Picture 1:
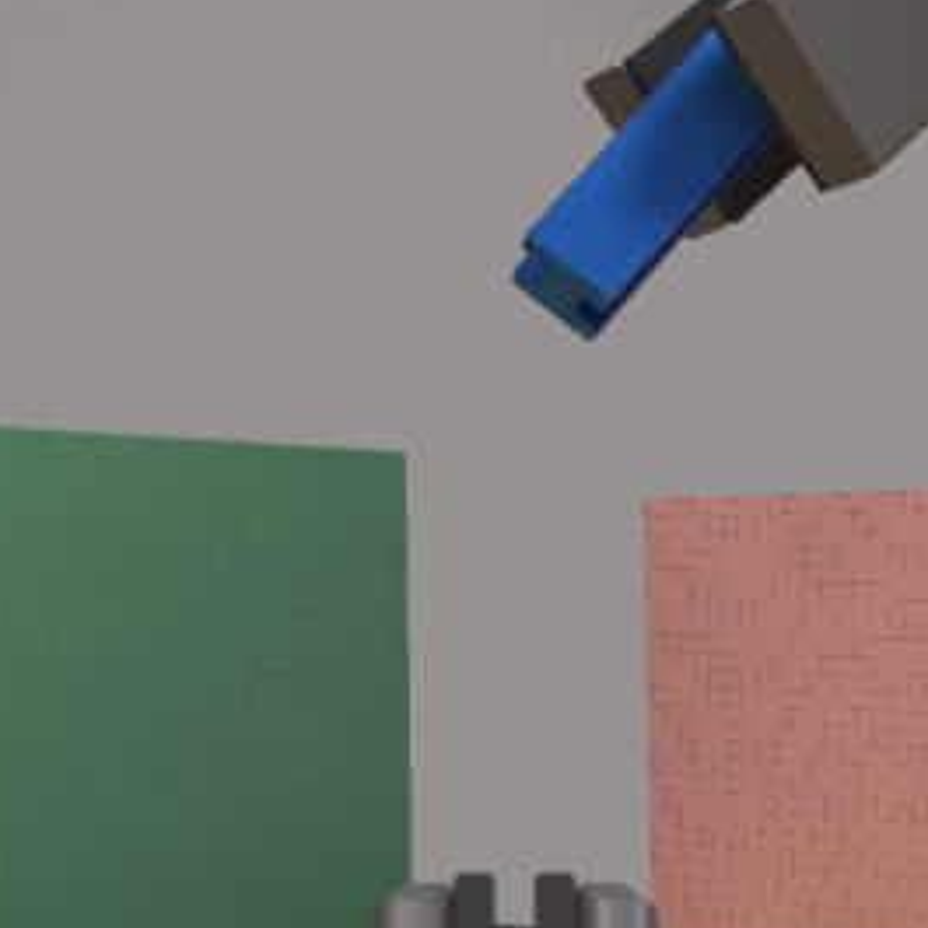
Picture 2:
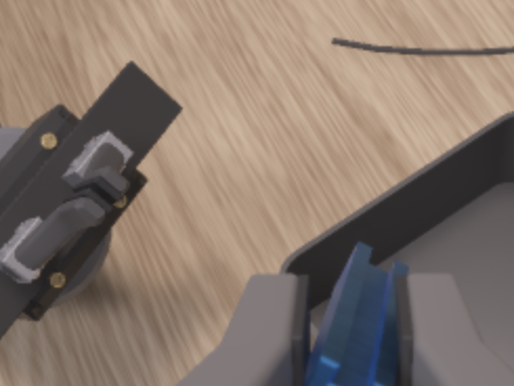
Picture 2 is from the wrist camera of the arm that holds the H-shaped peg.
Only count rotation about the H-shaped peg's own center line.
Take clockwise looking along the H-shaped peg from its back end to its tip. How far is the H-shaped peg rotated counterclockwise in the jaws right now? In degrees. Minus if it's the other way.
-26.0
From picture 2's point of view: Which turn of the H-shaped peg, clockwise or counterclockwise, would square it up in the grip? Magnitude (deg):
26.0 degrees counterclockwise
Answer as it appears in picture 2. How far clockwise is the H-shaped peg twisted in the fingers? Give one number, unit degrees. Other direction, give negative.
26.0
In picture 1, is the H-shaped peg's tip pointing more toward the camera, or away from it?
Toward
